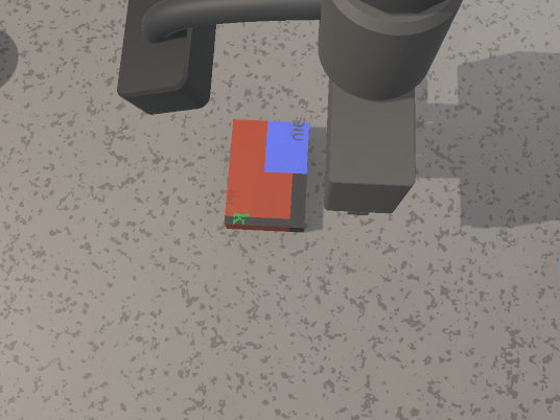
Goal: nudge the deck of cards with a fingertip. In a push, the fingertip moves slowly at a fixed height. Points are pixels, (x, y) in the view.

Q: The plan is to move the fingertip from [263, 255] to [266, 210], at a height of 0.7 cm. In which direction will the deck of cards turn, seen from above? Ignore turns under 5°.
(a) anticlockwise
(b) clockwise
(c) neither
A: c
